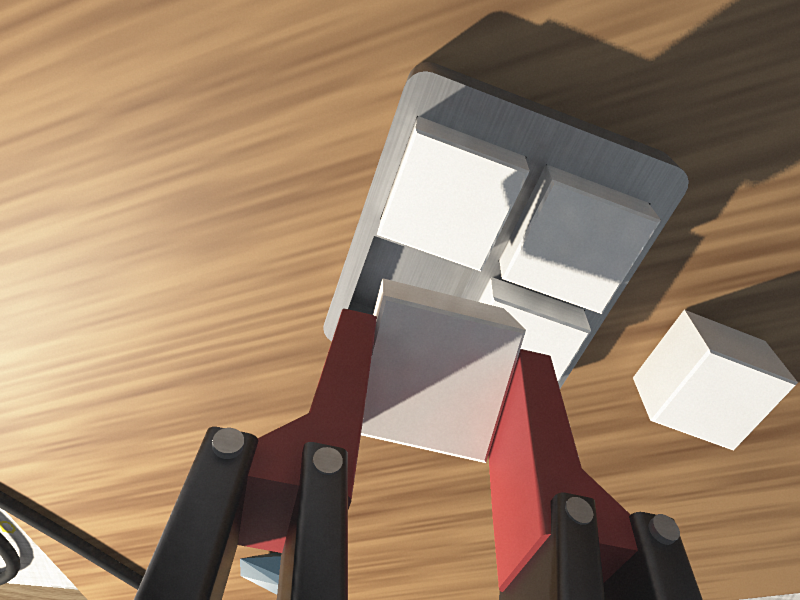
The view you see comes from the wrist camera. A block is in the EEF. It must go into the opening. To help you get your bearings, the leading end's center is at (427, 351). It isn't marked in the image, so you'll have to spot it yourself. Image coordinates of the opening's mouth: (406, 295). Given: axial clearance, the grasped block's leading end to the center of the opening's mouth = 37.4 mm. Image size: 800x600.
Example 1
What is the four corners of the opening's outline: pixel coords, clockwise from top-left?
(374, 235), (473, 270), (435, 350), (344, 319)
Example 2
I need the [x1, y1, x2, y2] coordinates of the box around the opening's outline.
[344, 235, 473, 350]
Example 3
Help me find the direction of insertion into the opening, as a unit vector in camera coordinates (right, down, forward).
[0.08, -0.51, 0.86]
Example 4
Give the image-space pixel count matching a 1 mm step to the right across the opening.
3.3
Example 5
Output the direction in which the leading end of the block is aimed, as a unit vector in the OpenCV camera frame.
[-0.04, -0.19, 0.98]
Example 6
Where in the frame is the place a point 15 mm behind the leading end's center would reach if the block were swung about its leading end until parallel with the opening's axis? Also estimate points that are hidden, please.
(424, 390)
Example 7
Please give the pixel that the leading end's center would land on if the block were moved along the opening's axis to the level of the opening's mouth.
(432, 279)
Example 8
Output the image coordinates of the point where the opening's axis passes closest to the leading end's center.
(395, 369)
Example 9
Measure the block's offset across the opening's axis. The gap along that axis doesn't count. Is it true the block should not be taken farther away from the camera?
No
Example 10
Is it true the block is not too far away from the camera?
Yes
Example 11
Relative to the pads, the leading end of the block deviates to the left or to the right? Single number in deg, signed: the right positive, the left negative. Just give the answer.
2
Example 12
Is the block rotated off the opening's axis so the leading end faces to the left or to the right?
Left
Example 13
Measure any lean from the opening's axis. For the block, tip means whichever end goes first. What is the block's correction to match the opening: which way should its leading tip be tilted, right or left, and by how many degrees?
Right, 5 degrees
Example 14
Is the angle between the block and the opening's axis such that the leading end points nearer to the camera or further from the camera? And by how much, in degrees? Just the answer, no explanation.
20° further
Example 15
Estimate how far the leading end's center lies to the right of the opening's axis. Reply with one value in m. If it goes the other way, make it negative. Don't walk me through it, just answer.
0.007
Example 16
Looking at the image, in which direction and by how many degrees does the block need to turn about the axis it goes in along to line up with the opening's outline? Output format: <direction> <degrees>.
clockwise 5
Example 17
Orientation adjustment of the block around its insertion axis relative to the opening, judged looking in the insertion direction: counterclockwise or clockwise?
clockwise
